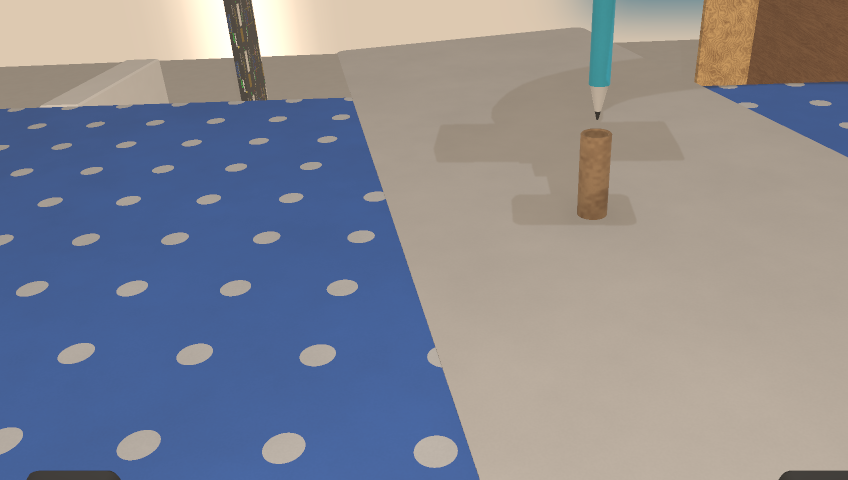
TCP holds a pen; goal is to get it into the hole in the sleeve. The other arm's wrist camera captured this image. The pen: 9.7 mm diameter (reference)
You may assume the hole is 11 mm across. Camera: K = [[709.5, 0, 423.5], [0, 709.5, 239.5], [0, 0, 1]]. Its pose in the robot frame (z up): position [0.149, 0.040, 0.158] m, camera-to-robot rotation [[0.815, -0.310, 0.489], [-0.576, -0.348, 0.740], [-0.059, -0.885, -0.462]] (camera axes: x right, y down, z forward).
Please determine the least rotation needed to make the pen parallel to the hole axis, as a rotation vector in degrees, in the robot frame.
[0, 0, 0]

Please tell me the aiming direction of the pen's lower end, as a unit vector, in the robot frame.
[0.00, 0.00, -1.00]

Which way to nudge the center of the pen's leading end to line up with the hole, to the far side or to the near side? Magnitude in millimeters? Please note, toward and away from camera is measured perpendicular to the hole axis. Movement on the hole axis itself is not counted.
Near side, 0.2 mm

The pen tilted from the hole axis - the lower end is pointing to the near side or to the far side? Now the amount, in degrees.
0 degrees

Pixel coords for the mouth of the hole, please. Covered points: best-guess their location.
(596, 133)

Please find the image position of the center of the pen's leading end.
(597, 119)

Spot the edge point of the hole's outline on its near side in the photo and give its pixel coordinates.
(596, 137)

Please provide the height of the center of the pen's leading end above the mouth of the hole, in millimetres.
6.6 mm

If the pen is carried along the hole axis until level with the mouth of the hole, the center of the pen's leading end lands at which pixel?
(596, 133)

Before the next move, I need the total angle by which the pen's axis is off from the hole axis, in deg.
0 degrees

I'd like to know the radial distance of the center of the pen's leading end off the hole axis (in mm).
0.2 mm
